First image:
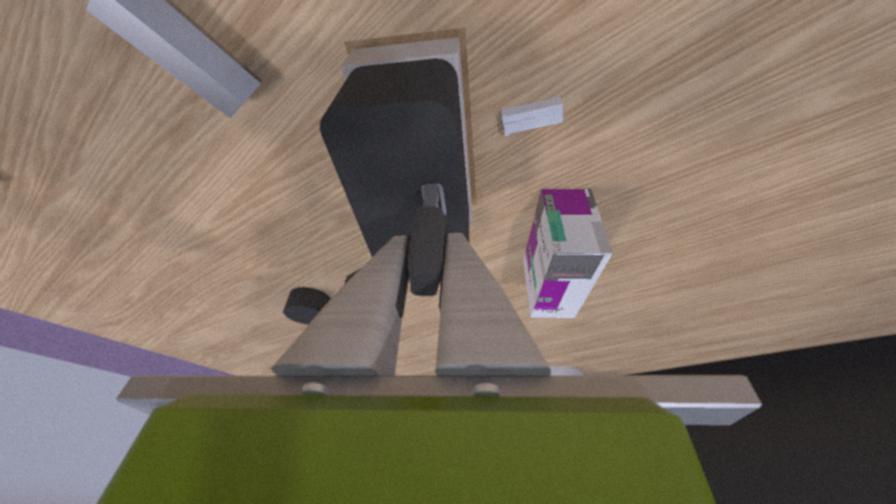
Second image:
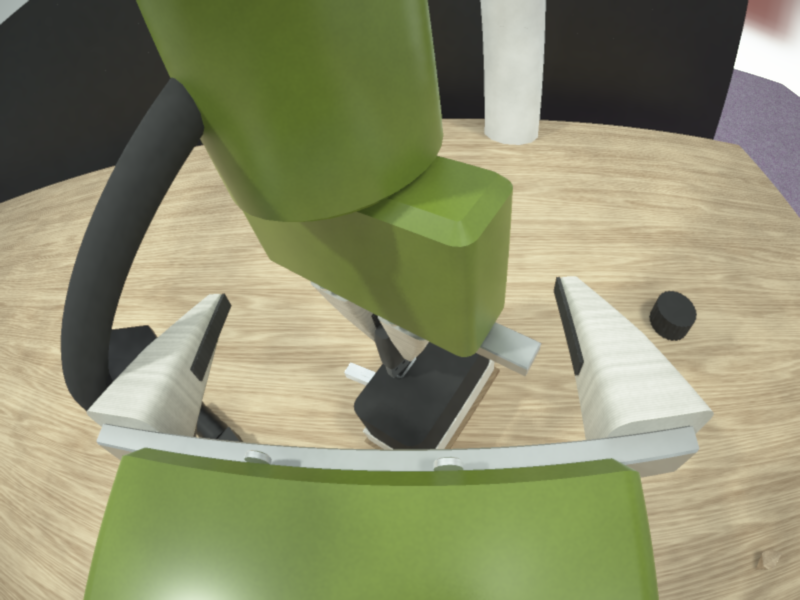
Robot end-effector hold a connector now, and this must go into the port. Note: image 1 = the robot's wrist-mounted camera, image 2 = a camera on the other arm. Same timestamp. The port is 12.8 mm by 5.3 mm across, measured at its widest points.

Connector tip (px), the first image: [431, 197]
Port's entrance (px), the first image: [434, 200]
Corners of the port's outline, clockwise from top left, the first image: [424, 187], [439, 186], [443, 213], [429, 214]
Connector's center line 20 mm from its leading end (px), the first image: [428, 239]
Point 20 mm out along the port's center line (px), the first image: [429, 240]
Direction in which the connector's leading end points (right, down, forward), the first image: [0.03, -0.76, 0.64]
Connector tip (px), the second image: [398, 368]
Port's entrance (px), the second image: [403, 365]
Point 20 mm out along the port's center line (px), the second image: [397, 346]
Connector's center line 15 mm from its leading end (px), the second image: [394, 353]
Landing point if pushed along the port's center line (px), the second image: [399, 370]
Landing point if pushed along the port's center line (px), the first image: [432, 192]

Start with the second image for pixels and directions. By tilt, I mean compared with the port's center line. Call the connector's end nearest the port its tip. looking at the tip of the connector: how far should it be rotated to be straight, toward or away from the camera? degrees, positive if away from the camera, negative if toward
+2°

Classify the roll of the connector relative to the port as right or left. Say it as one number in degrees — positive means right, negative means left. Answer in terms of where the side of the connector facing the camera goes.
-9

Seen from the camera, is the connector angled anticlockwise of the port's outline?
No

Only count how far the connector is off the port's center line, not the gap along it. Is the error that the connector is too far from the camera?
No

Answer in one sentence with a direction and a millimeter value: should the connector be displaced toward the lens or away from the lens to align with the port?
It should be displaced 2 mm away from the lens.

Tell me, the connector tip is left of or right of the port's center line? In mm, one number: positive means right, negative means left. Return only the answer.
-3

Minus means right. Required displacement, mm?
-3 mm

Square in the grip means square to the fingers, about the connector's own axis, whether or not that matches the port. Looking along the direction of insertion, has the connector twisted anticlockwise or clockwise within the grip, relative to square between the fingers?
clockwise

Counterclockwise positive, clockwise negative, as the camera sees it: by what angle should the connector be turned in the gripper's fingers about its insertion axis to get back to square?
9°

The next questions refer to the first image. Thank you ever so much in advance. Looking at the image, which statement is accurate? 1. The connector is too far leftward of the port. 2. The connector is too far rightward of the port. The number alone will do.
1
